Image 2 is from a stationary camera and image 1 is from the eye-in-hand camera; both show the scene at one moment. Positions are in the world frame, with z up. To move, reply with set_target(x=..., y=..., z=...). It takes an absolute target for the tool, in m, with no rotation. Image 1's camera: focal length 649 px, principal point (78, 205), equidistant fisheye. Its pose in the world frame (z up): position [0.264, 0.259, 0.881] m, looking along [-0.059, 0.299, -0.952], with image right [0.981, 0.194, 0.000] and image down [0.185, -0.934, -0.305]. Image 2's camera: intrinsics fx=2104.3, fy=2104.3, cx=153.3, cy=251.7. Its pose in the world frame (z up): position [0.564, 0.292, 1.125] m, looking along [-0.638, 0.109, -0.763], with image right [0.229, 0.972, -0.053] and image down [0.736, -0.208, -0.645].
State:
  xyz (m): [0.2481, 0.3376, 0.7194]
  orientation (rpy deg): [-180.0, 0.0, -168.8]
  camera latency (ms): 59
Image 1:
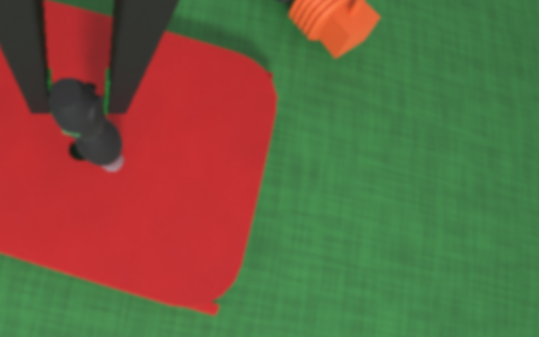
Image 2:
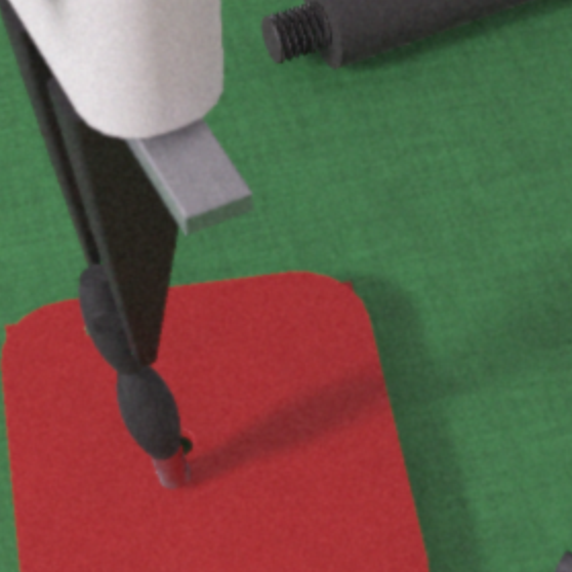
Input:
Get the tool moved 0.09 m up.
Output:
set_target(x=0.2481, y=0.3376, z=0.8094)
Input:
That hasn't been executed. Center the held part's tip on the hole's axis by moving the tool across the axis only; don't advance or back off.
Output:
set_target(x=0.2366, y=0.3404, z=0.7194)
